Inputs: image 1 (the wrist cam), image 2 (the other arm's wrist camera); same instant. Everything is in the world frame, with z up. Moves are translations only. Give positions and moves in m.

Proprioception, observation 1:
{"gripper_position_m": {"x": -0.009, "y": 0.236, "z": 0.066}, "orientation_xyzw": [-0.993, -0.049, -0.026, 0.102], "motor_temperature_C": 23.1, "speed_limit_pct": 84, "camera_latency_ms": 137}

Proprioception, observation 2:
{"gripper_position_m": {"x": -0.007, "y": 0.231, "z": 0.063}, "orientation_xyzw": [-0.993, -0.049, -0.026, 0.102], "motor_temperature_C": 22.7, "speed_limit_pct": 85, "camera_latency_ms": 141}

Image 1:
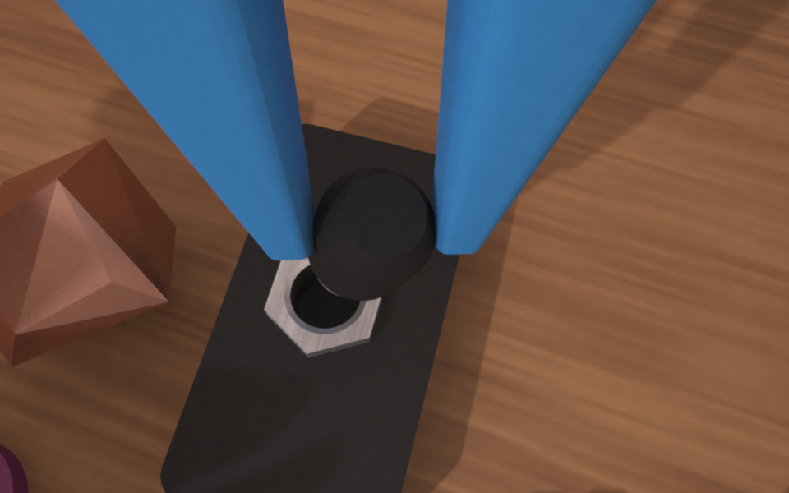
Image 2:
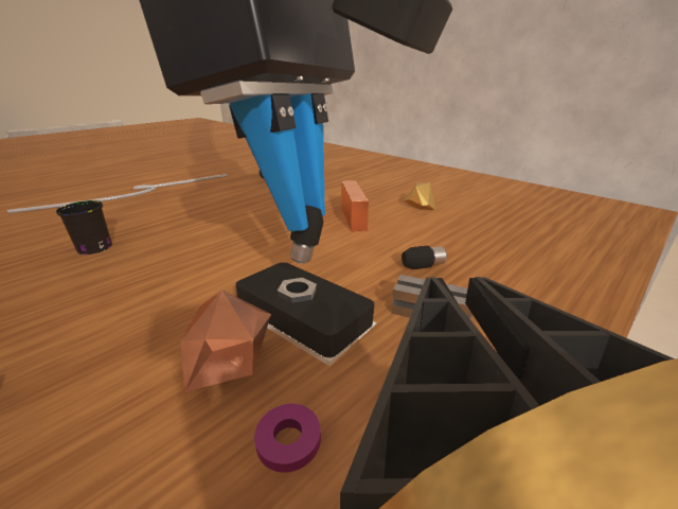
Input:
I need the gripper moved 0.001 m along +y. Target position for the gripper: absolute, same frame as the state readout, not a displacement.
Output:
{"x": -0.007, "y": 0.232, "z": 0.063}
